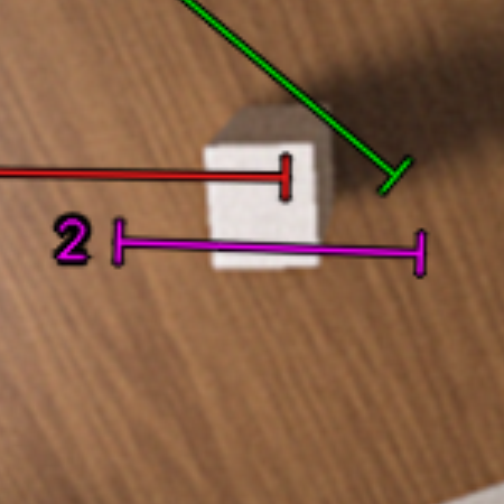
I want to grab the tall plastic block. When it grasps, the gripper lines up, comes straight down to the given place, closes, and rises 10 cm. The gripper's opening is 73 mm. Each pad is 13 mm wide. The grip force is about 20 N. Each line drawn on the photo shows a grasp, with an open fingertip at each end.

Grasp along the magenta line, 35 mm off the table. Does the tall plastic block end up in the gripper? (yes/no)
yes
